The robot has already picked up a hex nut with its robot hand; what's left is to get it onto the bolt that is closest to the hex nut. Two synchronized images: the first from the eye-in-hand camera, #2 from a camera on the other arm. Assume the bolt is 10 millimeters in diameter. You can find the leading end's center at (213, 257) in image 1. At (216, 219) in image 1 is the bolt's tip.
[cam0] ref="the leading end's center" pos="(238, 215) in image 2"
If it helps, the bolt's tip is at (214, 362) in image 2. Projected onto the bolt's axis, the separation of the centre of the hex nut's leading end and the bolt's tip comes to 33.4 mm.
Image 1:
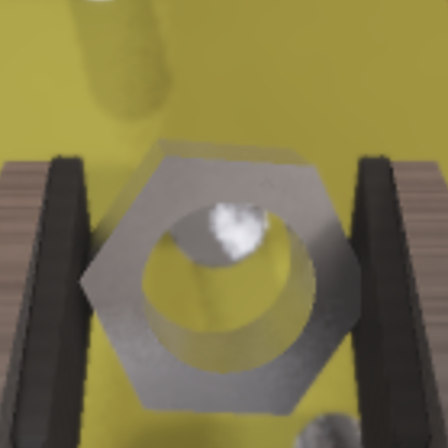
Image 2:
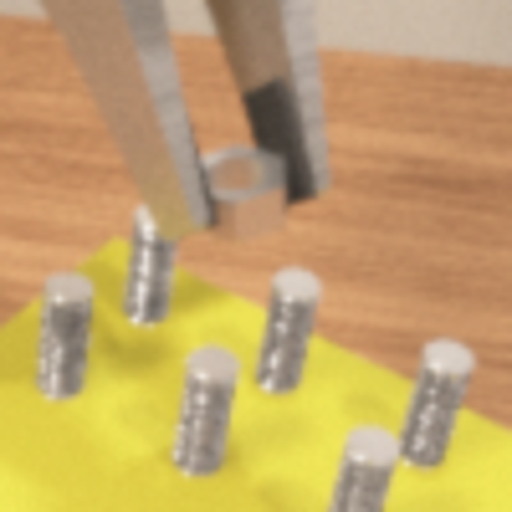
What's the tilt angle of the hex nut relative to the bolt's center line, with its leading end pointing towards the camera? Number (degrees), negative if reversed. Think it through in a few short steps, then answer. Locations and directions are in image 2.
Leading end at (238, 215)
10 mm back along its center line: (236, 165)
If it were straight, that would be at (246, 167)
The difference has a component of 0.9 px away from the camera
At about 3.35 px/mm, that's 0.9 / 3.35 = 0.3 mm
Its rear end leans asin(0.3 / 10) = 2° that way, so its leading end points towards the camera
Final answer: 2

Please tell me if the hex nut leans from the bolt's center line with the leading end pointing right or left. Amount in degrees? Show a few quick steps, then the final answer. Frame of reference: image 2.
Leading end at (238, 215)
10 mm back along its center line: (236, 165)
If it were straight, that would be at (246, 167)
The difference has a component of 10.4 px left
At about 6.0 px/mm, that's 10.4 / 6.0 = 1.7 mm
Its rear end leans asin(1.7 / 10) = 10° that way, so its leading end points right
Final answer: 10° right
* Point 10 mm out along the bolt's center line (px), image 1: (216, 227)
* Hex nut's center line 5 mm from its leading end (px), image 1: (222, 275)
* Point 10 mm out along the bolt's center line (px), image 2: (221, 321)
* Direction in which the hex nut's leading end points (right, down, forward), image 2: [0.08, 0.78, 0.62]
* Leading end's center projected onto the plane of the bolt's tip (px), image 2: (213, 361)
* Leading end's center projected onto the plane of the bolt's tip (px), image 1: (215, 221)

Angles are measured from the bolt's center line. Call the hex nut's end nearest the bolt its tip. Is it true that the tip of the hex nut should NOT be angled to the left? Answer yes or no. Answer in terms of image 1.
yes

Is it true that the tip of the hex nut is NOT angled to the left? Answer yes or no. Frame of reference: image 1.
no
